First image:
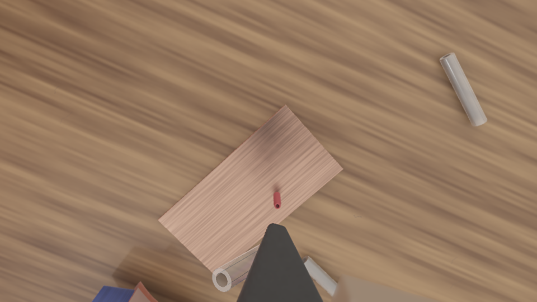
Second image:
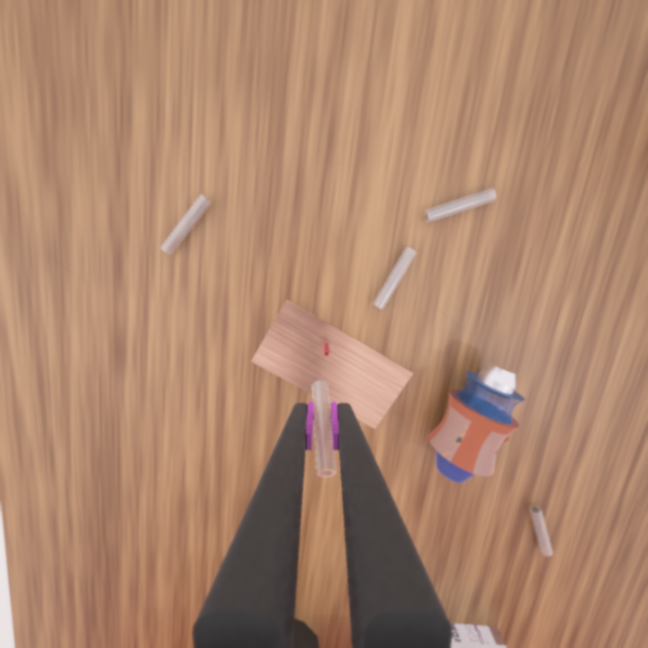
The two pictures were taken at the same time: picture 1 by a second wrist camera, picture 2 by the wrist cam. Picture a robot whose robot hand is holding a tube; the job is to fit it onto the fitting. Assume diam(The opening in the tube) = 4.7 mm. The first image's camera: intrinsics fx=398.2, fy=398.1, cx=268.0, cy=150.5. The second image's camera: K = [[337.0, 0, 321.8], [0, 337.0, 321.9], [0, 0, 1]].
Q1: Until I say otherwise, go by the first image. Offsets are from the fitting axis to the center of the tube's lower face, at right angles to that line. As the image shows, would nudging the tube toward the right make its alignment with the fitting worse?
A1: Yes
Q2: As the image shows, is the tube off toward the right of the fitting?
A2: Yes
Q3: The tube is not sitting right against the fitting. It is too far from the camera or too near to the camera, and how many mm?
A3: Too near to the camera, by 3.4 mm.
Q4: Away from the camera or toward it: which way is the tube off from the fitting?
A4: toward
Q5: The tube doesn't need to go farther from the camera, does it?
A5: Yes, it does.
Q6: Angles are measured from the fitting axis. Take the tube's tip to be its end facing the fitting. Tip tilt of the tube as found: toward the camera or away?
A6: As found, the tip is tilted 8.3° away from the camera.
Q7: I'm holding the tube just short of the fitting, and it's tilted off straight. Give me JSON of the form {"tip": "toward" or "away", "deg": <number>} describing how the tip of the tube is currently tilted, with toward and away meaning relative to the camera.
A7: {"tip": "away", "deg": 8.3}
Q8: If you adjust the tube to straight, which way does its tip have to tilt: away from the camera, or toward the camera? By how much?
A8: Toward the camera, 8.3 degrees
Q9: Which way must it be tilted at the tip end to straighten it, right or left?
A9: left
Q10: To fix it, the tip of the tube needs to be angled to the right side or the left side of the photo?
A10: It needs to be angled to the left side.
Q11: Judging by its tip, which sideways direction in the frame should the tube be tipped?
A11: Left
